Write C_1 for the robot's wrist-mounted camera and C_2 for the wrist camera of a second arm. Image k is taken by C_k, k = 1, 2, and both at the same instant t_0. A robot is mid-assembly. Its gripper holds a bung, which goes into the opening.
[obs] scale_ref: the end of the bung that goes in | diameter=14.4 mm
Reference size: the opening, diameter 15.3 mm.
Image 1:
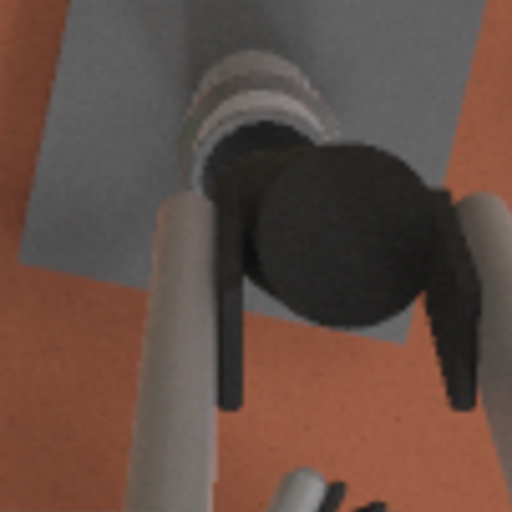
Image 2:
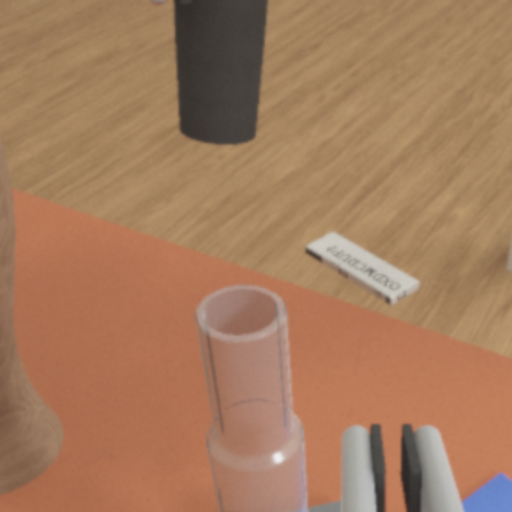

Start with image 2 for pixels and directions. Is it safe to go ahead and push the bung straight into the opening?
No. Tilt the bung's rear end 7.9° left and 7.4° to the near side, pivoting on its leading end. Shift the bung 1 mm to the near side. Then guide it straight in.
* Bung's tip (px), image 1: (271, 214)
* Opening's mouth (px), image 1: (264, 183)
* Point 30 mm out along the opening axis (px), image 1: (269, 216)
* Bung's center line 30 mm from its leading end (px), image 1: (341, 234)
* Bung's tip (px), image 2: (218, 131)
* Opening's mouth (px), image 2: (240, 311)
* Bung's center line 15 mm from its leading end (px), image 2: (220, 37)
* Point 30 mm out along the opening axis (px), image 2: (225, 176)
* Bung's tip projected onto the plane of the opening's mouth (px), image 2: (238, 307)
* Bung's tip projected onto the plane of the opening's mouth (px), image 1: (265, 173)
